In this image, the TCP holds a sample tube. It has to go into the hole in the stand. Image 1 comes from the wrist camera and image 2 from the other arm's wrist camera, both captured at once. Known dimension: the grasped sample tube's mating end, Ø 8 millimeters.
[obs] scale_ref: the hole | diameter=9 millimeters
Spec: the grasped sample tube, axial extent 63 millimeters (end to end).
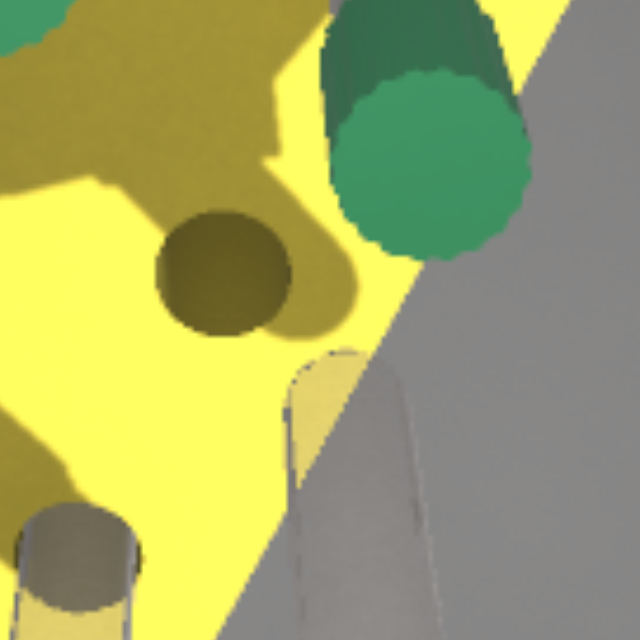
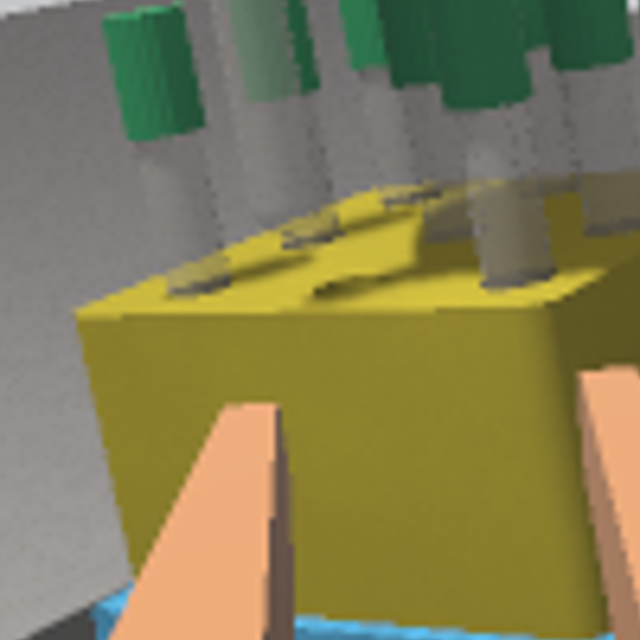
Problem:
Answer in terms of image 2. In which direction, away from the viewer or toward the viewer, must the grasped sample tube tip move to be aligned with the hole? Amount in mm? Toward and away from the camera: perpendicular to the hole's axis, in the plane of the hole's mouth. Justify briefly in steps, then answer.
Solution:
Image 2: leading end at x=292, y=234, hole at x=350, y=284
Image 1: leading end at x=344, y=385, hole at x=222, y=275
Let g be the gap along the axis, d the offset away from image 2's camera, and s the offset to the right in image 2
s ≈ -5.4 mm
In image 2 it looks 6.9 mm out along the axis: 0.98 g + 0.2 d = 6.9
In image 1 it looks 7.7 mm across the axis (right is positive): -0.97 d - 0.23 s = 7.7
Solving: g = 8.4 mm, d = -6.7 mm
=> away, 6.7 mm
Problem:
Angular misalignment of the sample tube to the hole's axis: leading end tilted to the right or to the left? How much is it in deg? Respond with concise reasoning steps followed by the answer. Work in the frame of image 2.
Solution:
Leading end at x=292, y=234
20 mm back along its center line: x=258, y=61
If it were straight, that would be at x=258, y=61
The difference has a component of 0.0 px to the left
At about 8.95 px/mm, that's 0.0 / 8.95 = 0.0 mm
Its back end leans asin(0.0 / 20) = 0° that way
=> 0°
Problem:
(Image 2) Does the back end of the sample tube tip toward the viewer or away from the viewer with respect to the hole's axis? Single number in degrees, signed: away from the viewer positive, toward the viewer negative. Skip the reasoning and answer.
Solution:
0
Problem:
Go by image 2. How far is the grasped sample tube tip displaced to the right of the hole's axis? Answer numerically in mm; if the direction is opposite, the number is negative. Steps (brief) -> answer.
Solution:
Leading end at x=292, y=234, hole at x=350, y=284
Gap along the axis ≈ 8.4 mm
Pushed straight in, it lands at x=306, y=304
Its miss has a component of 46.6 px to the left
Scale that way ≈ 8.57 px/mm
Offset = 46.6 / 8.57 = 5.4 mm
=> -5.4
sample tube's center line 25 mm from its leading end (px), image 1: x=364, y=591
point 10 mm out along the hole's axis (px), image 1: x=223, y=342
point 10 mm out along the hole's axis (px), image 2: x=334, y=202
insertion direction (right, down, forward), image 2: [0.17, 0.96, 0.23]
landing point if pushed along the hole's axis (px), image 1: x=339, y=327
